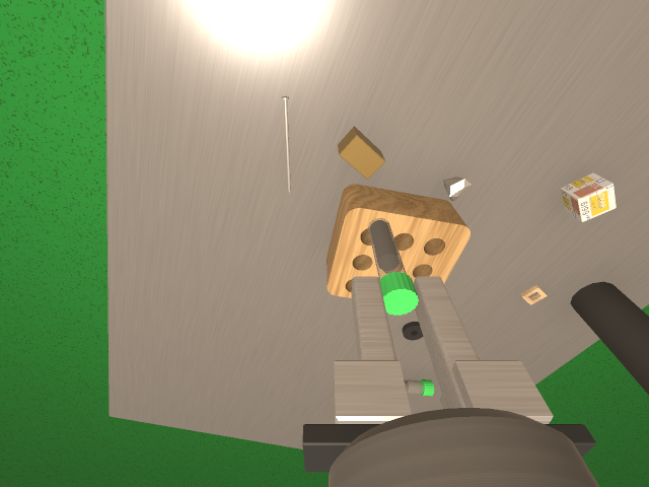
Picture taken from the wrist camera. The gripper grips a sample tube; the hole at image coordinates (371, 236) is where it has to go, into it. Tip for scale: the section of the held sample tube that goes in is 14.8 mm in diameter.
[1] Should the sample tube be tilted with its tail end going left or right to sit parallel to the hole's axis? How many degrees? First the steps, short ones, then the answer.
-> Tip at (378,226)
50 mm back along its center line: (392,274)
If it were straight, that would be at (392,274)
The difference has a component of 0.0 px left
At about 1.85 px/mm, that's 0.0 / 1.85 = 0.0 mm
Its tail end leans asin(0.0 / 50) = 0° that way
Answer: 0°
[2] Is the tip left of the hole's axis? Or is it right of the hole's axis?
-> right
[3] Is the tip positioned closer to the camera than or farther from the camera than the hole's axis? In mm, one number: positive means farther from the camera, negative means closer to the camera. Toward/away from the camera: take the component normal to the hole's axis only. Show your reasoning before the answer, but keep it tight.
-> Tip at (378,226), hole at (371,236)
Gap along the axis ≈ 7.2 mm
Pushed straight in, it lands at (377,221)
Its miss has a component of 13.5 px closer to the camera
Scale that way ≈ 1.17 px/mm
Offset = 13.5 / 1.17 = 11.5 mm
Answer: -11.5
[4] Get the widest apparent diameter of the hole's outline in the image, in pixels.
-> 22
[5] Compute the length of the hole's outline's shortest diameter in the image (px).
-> 18
